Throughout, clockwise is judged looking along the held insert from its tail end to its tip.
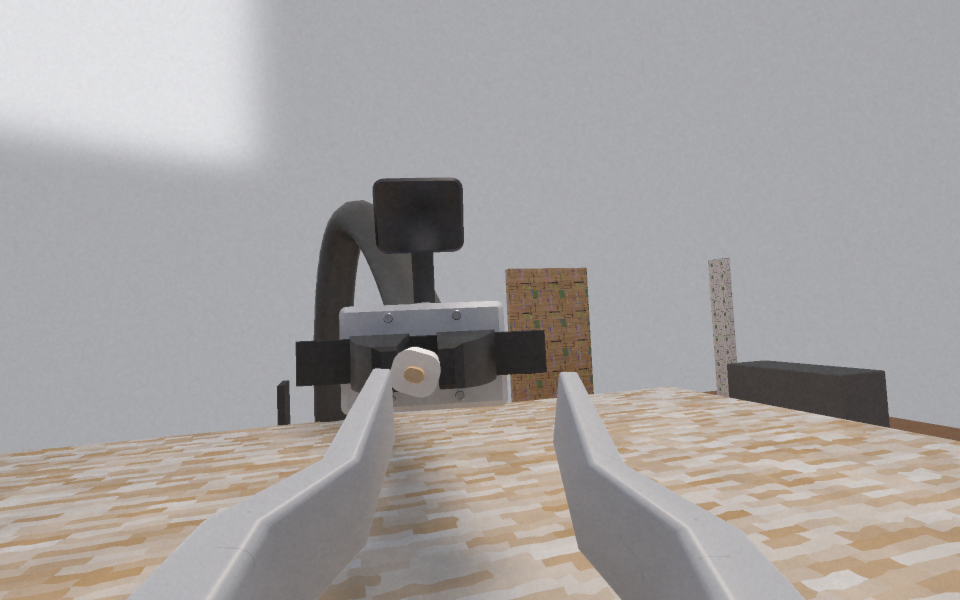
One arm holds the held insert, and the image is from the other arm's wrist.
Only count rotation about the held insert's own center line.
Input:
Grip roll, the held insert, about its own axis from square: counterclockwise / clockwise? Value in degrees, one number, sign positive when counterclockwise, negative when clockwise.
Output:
19

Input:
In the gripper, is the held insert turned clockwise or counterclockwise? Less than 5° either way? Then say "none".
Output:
Counterclockwise
